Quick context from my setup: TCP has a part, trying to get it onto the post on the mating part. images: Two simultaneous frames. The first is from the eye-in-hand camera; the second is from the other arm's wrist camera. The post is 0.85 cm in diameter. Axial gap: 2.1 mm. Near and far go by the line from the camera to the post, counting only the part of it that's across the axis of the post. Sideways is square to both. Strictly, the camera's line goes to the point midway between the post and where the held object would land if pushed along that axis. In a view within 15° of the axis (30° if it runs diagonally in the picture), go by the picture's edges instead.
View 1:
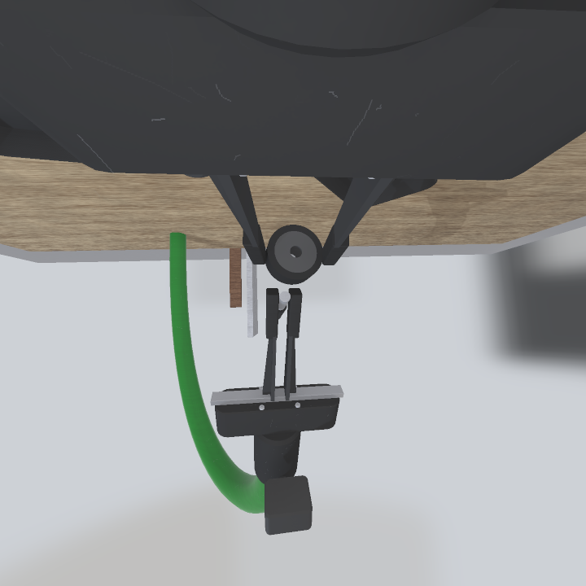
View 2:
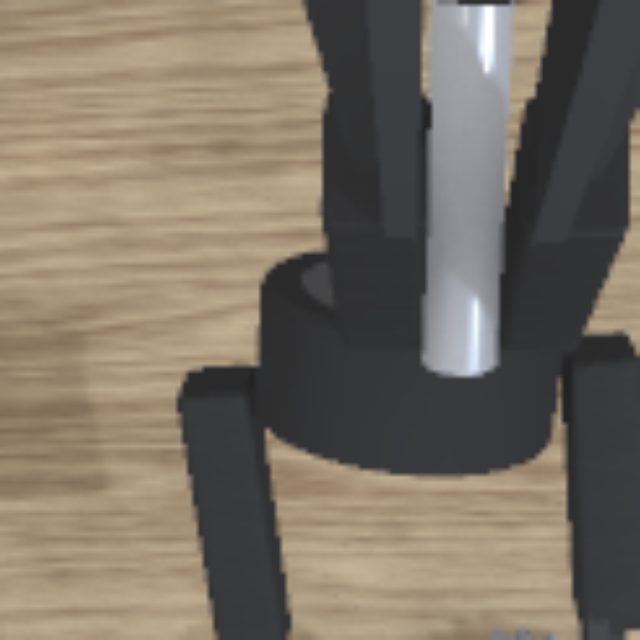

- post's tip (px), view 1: [285, 296]
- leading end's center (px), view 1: [290, 259]
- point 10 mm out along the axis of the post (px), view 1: [286, 293]
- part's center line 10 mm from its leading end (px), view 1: [293, 255]
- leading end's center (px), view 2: [417, 289]
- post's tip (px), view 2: [459, 361]
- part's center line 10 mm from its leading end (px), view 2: [409, 360]
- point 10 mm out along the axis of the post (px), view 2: [456, 439]
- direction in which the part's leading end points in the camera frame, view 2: [0.12, -0.90, -0.43]
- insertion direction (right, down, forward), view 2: [0.04, -0.88, -0.48]
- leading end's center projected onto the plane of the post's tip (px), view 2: [418, 274]
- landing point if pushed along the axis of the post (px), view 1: [290, 260]
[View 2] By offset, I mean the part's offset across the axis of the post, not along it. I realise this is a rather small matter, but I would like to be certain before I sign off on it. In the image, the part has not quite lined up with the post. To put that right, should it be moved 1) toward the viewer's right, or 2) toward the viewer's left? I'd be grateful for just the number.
1
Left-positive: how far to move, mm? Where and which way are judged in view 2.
-5.4 mm
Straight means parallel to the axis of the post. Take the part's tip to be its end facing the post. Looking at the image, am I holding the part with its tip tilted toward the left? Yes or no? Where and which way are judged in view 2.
No
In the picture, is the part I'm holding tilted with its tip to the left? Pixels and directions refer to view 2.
No
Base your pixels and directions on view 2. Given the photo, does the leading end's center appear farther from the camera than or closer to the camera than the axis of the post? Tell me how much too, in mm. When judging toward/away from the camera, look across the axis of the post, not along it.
29.3 mm farther
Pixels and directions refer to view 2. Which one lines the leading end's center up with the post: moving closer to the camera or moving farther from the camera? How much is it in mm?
29.3 mm closer
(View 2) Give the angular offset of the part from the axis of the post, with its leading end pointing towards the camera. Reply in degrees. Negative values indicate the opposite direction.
-3
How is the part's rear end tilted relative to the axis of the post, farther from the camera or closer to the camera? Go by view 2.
closer
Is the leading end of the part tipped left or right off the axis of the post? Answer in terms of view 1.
left
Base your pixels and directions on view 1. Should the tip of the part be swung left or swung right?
It should be swung right.
